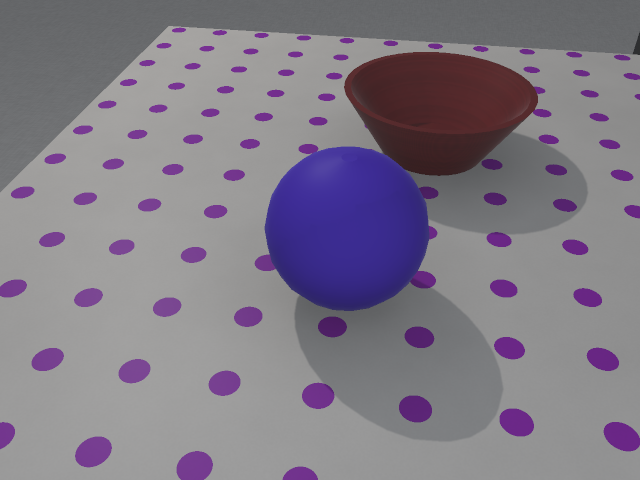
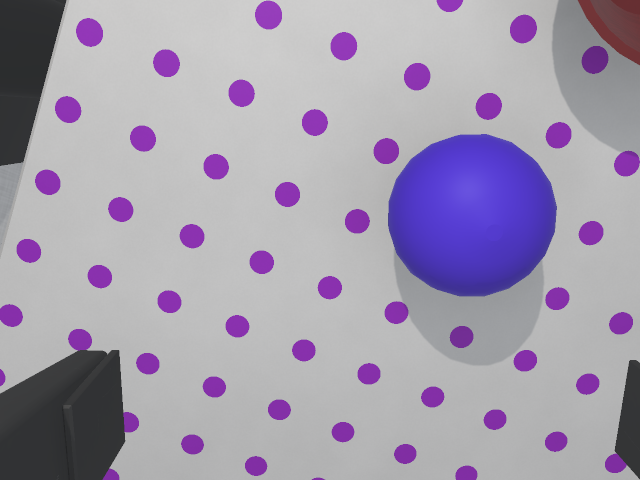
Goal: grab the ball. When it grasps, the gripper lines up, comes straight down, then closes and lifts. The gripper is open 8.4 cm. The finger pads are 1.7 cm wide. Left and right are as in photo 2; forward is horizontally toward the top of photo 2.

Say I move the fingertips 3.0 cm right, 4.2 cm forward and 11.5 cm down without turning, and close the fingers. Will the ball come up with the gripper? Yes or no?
No

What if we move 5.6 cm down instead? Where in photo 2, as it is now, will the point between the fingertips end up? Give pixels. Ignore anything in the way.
[352, 294]
